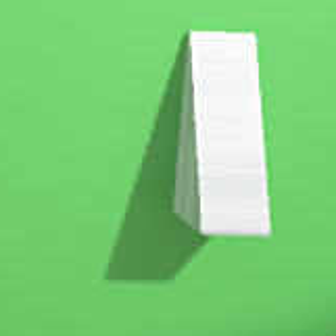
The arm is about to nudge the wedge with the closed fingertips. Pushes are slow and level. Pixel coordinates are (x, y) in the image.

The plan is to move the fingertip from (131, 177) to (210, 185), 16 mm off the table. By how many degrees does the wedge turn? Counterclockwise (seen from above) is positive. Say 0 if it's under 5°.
11
